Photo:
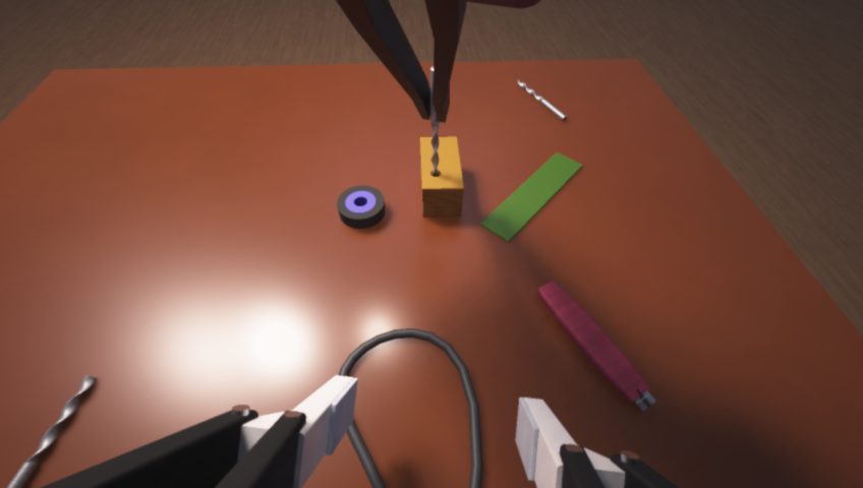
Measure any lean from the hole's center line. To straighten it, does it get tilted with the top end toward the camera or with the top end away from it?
Top toward
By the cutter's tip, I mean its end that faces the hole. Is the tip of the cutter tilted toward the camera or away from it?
toward
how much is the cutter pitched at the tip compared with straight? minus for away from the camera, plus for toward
+5°
